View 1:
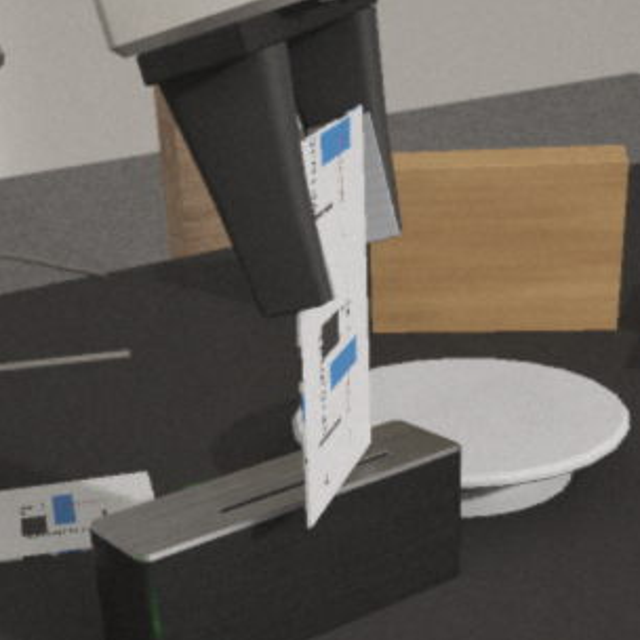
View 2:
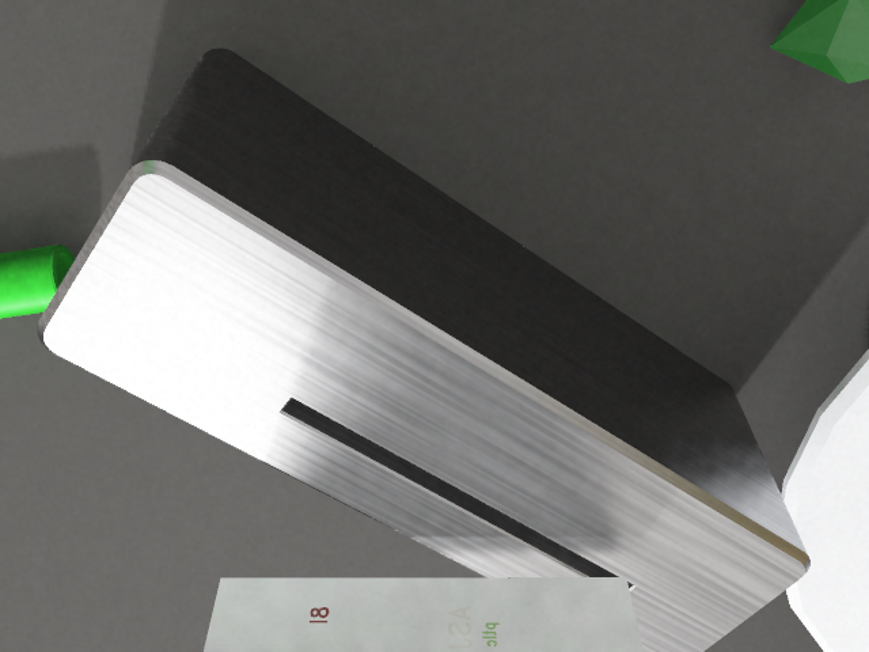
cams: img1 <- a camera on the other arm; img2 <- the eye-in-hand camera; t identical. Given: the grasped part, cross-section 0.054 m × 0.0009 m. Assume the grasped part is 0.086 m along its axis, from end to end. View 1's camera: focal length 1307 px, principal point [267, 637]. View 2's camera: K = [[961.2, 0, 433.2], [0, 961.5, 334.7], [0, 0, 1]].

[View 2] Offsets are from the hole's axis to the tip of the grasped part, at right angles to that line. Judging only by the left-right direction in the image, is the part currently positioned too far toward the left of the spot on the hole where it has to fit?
Yes
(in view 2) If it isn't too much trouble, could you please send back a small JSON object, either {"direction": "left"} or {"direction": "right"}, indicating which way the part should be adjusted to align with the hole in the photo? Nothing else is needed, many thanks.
{"direction": "right"}
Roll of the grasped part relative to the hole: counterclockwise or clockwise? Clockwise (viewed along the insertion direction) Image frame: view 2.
Counterclockwise
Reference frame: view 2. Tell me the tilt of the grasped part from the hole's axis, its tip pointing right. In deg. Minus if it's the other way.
0.0
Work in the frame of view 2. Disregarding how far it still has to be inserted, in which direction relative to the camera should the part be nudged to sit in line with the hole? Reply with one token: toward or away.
toward
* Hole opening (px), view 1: [308, 480]
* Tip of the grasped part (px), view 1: [341, 482]
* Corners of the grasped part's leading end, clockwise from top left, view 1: [365, 444], [369, 445], [313, 525], [309, 525]
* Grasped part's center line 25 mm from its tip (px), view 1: [337, 388]
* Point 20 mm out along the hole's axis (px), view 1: [304, 407]
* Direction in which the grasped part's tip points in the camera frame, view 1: [0.06, 0.86, 0.50]
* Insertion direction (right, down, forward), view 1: [0.06, 0.86, 0.50]
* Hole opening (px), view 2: [469, 505]
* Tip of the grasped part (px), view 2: [423, 579]
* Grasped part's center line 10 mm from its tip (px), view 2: [423, 639]
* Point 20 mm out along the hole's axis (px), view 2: [476, 628]
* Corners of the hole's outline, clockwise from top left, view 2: [292, 399], [633, 586], [622, 595], [282, 412]
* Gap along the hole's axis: 0.003 m
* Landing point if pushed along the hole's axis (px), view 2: [423, 563]
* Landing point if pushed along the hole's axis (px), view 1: [341, 492]
